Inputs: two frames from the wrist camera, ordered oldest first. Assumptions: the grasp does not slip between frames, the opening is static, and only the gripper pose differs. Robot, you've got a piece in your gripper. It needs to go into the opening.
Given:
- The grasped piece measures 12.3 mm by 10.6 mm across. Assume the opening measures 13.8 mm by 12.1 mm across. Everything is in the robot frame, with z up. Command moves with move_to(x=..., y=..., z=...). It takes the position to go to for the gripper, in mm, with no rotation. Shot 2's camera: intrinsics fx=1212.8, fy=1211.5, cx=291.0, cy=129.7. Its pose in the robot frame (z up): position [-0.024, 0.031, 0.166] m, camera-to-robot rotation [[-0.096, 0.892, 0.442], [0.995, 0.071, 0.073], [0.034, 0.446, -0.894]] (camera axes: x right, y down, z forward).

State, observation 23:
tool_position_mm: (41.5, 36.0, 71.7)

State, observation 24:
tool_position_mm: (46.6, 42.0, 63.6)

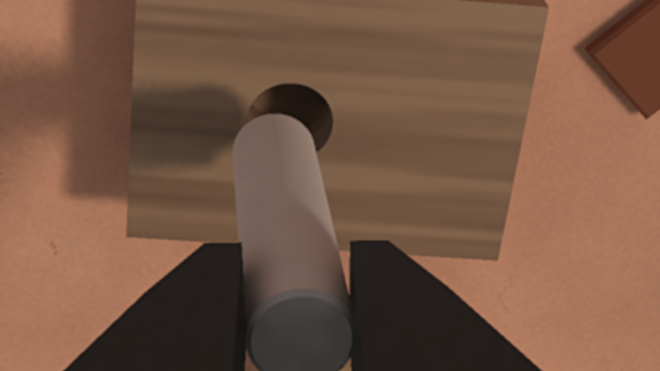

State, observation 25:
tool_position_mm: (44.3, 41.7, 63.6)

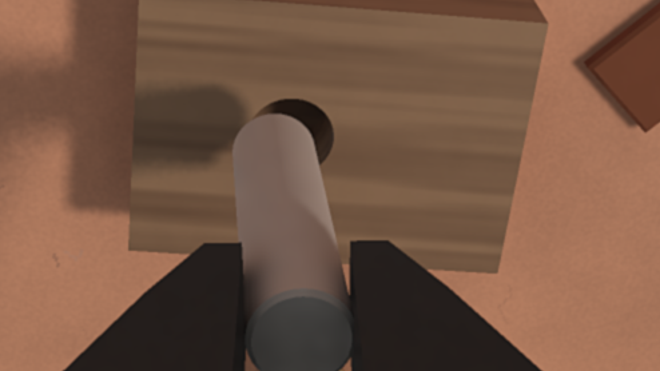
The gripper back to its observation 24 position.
move_to(x=46.6, y=42.0, z=63.6)
